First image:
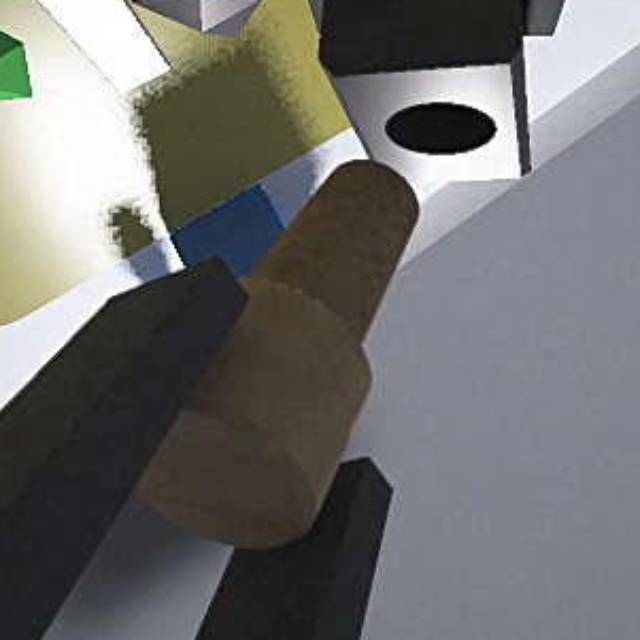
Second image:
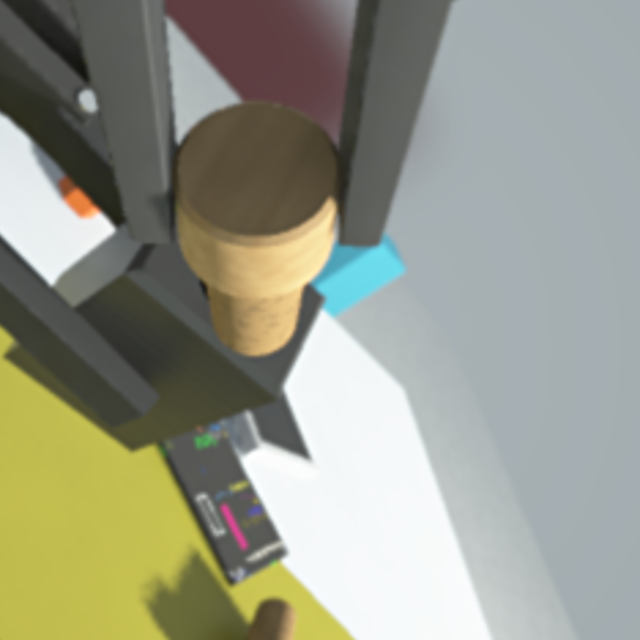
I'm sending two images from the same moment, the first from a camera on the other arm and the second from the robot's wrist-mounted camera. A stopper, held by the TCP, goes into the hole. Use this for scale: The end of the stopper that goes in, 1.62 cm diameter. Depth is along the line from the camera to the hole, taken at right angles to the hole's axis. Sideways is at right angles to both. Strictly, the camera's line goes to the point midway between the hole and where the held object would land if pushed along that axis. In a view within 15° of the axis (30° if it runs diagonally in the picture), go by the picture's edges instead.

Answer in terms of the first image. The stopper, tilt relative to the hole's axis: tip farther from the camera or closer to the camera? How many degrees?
farther, 30 degrees
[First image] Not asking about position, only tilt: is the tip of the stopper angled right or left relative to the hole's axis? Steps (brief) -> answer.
Tip at [371, 202]
30 mm back along its center line: [280, 351]
If it were straight, that would be at [360, 417]
The difference has a component of 72.0 px left
At about 8.26 px/mm, that's 72.0 / 8.26 = 8.7 mm
Its back end leans asin(8.7 / 30) = 17° that way, so its tip points right
So: right
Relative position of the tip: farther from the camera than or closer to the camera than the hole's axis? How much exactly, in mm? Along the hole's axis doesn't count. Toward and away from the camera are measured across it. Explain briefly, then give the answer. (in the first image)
The first image: tip at [371, 202], hole at [441, 130]
The second image: tip at [254, 316], hole at [235, 278]
Let g be the gap along the axis, d the offset away from the first image's camera, and s the offset to the right in the first image
s ≈ -10.0 mm
In the first image it looks 10.7 mm out along the axis: 0.88 g + 0.48 d + 0.02 s = 10.7
In the second image it looks 7.3 mm across the axis (down is positive): 0.97 d - 0.25 s = 7.3
Solving: g = 9.7 mm, d = 4.9 mm
So: farther, 4.9 mm
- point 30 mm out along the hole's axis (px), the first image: [439, 333]
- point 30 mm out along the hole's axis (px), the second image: [336, 222]
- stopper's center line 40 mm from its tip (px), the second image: [256, 195]
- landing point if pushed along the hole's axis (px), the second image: [224, 330]
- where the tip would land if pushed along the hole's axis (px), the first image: [374, 144]
